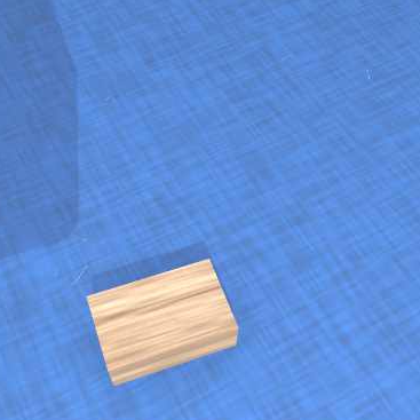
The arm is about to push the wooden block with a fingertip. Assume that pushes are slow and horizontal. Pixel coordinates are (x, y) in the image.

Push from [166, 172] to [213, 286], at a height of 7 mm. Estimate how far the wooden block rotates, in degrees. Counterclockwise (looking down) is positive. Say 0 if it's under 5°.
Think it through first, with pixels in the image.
In the image, it goes mostly down.
The center of mass is at [162, 321].
The push's line passes right of the center of mass.
Pushing down, right of the center of mass, turns it clockwise.
Answer: -22
